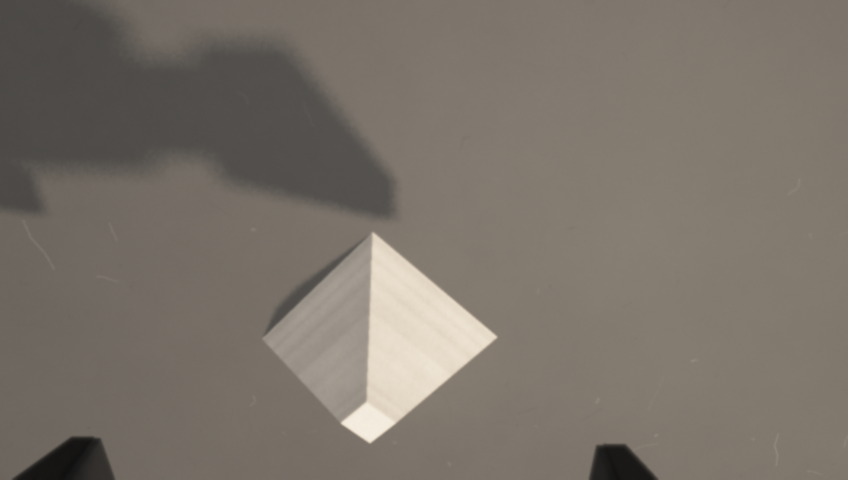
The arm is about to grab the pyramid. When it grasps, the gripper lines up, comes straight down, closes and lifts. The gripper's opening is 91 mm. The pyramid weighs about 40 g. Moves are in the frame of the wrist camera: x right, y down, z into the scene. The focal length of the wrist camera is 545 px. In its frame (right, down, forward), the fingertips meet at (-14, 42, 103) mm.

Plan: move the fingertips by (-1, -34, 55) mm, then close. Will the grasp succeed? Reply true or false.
false

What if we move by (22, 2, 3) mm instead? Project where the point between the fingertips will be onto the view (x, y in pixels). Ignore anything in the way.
(465, 467)

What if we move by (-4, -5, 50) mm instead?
(358, 371)

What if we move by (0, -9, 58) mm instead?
(376, 352)
